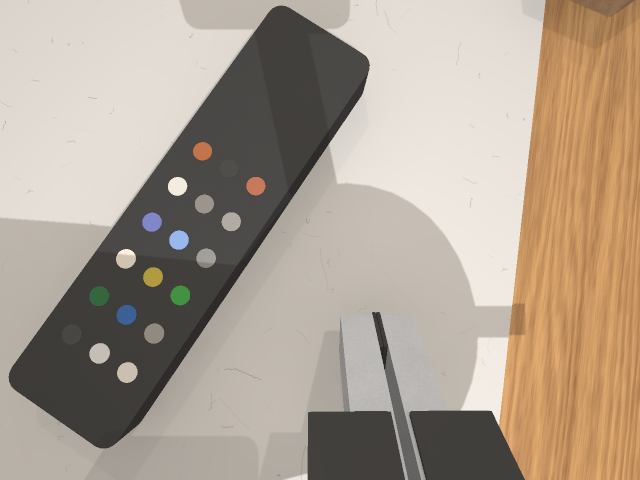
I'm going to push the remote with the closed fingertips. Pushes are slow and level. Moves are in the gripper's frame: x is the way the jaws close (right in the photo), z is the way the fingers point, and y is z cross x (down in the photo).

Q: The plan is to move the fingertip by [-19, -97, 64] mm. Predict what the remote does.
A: It slides, and turns counterclockwise by about 20° (seen from above).

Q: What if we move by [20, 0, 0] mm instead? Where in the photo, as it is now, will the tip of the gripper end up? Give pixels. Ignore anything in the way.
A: [426, 329]

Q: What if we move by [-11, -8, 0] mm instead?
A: [344, 312]
